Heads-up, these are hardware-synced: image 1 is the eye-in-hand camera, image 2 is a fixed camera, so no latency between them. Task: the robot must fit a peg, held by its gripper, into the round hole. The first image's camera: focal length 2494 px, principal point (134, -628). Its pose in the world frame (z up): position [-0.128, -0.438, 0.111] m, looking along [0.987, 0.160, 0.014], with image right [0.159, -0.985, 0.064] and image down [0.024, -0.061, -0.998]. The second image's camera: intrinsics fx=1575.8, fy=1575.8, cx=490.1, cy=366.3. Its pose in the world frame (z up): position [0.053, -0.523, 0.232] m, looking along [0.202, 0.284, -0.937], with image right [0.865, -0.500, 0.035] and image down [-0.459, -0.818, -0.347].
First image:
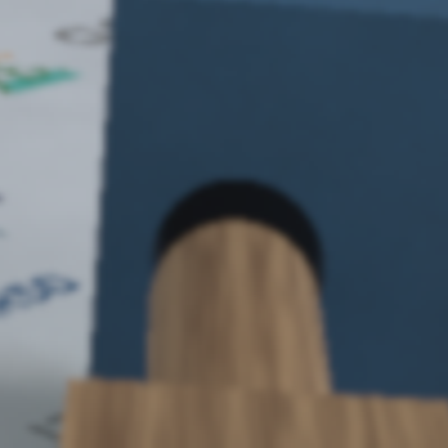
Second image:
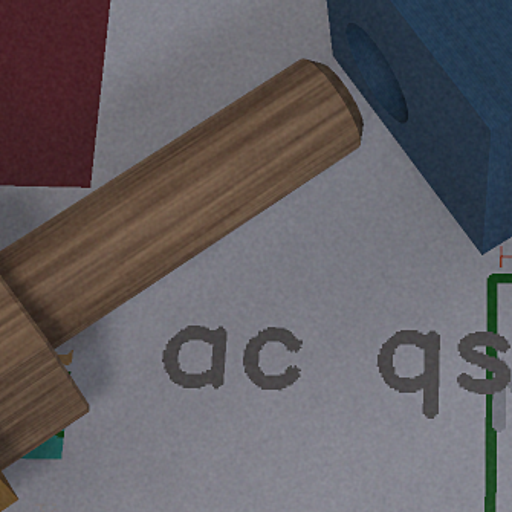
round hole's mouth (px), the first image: (237, 266)
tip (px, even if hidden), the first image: (233, 297)
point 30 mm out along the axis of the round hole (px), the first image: (224, 391)
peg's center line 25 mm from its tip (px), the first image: (239, 409)
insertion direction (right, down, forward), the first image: [0.08, 0.02, 1.00]
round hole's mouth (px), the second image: (377, 73)
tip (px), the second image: (340, 96)
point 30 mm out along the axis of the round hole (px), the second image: (197, 176)
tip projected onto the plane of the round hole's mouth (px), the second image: (376, 75)
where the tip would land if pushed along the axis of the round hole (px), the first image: (236, 274)
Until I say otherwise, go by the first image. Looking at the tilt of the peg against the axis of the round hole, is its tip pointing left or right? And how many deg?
left, 3°
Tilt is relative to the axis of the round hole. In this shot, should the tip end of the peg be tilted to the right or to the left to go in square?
It should be tilted to the right.
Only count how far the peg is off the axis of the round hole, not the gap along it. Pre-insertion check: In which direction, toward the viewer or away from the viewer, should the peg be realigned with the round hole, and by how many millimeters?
Toward the viewer, 0.8 mm
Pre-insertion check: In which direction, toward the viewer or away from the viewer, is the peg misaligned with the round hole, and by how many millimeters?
Away from the viewer, 0.8 mm
